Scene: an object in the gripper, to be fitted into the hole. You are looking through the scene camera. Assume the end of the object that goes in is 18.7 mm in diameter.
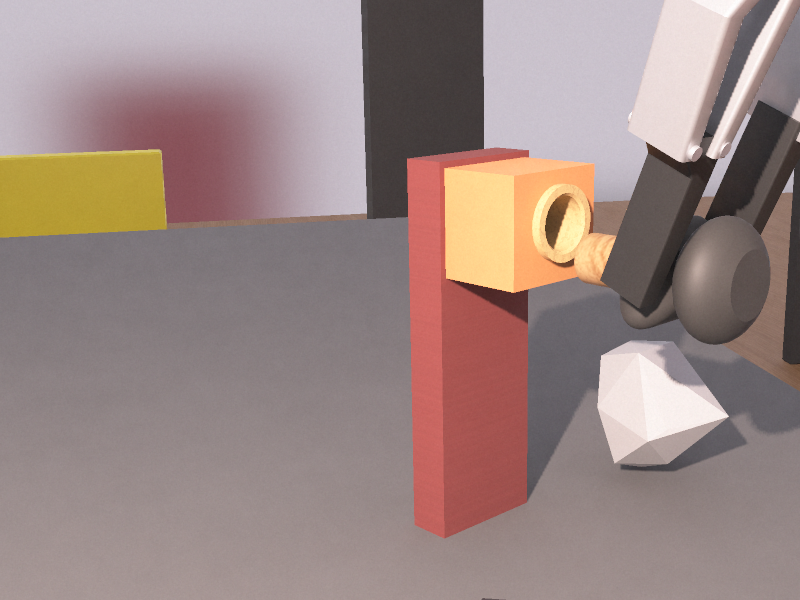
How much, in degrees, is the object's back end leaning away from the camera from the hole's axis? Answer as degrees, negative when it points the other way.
0
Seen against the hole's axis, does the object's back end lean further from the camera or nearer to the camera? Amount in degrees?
0 degrees
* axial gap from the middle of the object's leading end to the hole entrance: 2.9 mm
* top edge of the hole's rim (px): (570, 195)
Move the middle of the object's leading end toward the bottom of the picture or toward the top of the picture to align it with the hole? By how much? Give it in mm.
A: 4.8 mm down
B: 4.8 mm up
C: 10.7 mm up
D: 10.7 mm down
C
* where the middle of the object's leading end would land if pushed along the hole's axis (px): (583, 256)
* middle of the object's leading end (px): (589, 257)
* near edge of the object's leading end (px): (574, 255)
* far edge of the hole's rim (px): (582, 226)
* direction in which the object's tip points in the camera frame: [-0.67, -0.16, 0.73]
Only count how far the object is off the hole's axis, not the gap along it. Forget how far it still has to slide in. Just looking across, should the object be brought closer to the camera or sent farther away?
closer
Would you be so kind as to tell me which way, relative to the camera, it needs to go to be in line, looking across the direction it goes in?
Toward the camera
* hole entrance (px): (565, 223)
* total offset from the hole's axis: 17.2 mm
